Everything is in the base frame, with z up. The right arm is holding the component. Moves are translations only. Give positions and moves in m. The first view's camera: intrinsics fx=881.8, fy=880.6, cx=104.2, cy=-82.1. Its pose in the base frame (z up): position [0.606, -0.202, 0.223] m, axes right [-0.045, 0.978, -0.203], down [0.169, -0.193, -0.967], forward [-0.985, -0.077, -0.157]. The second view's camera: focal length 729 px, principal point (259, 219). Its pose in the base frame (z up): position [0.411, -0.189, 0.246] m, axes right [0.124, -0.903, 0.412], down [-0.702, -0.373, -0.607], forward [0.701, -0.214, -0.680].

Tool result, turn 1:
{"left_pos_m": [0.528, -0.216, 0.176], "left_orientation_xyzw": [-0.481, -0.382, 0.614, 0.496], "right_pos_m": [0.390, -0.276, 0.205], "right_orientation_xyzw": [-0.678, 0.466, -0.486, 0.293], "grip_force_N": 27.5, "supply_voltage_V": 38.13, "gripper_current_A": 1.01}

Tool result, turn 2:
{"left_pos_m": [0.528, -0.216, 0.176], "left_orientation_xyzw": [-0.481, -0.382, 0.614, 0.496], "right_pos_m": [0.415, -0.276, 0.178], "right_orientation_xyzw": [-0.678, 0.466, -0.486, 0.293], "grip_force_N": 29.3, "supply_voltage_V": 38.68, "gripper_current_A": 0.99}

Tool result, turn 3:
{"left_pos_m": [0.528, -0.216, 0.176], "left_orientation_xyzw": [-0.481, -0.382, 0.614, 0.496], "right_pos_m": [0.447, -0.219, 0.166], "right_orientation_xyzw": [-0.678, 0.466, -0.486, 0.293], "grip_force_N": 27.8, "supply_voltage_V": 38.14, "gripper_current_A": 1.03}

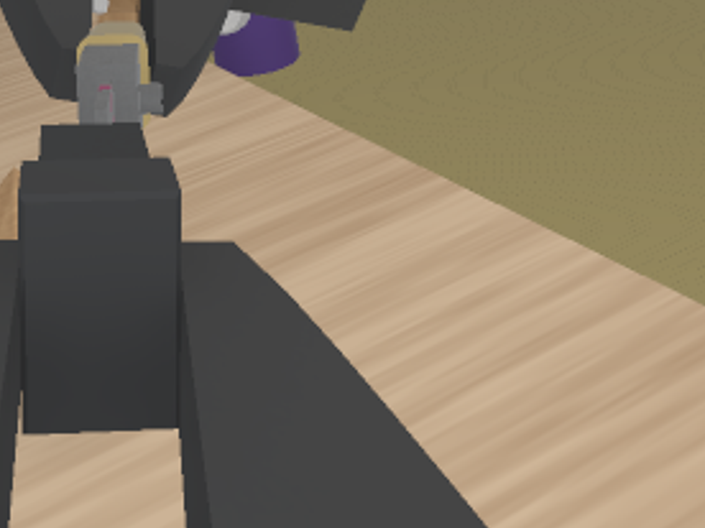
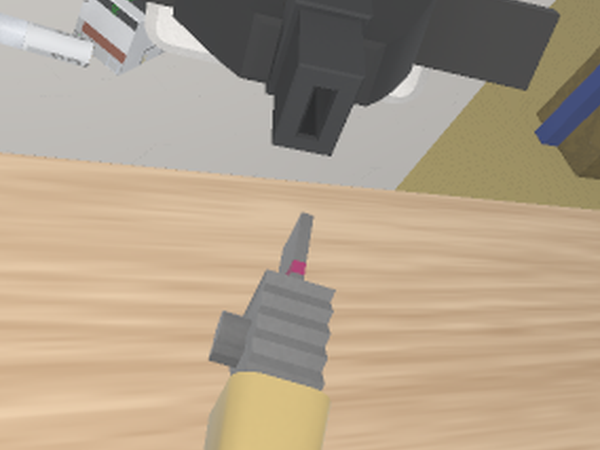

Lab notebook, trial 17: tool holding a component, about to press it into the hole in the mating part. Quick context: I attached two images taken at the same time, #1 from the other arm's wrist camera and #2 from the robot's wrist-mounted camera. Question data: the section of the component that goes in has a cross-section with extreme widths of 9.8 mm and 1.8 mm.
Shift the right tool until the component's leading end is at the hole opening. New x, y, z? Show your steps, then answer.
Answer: Now at [0.447, -0.219, 0.166]
Move by [0.025, 0.001, 0.003]
x: 0.447 + 0.025 = 0.472
y: -0.219 + 0.001 = -0.218
z: 0.166 + 0.003 = 0.169
Answer: [0.472, -0.218, 0.169]
